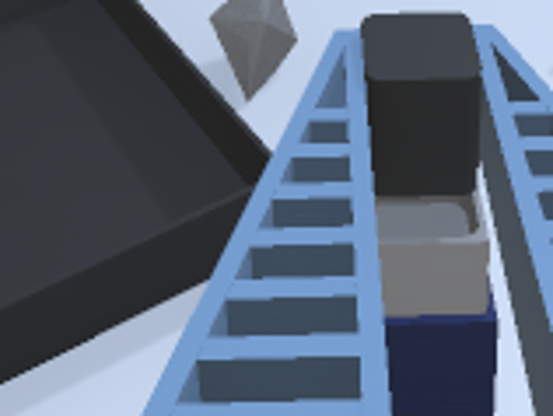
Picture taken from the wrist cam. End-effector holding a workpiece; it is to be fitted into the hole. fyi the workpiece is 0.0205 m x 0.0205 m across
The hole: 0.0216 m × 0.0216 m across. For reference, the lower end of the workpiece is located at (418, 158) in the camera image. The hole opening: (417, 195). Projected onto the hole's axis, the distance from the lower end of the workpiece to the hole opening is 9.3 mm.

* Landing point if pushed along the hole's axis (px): (418, 195)
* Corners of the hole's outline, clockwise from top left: (360, 159), (465, 156), (481, 236), (364, 239)
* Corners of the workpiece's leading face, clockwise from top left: (362, 124), (464, 121), (480, 195), (367, 198)

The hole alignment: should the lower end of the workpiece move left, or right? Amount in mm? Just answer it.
0.2 mm left

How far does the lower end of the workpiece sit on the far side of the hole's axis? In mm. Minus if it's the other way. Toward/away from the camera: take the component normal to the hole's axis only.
0.1
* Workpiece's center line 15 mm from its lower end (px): (419, 94)
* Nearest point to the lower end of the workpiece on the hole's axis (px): (417, 158)
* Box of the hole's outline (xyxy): [360, 156, 481, 239]
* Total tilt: 0°
